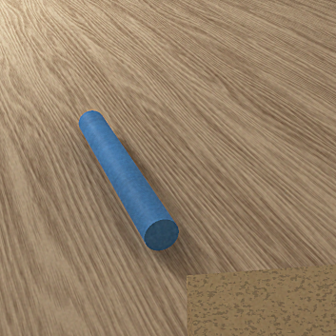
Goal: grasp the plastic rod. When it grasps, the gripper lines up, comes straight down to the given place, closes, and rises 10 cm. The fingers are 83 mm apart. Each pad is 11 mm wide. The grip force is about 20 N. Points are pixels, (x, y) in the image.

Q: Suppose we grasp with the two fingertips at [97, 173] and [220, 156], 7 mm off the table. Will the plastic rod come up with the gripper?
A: Yes
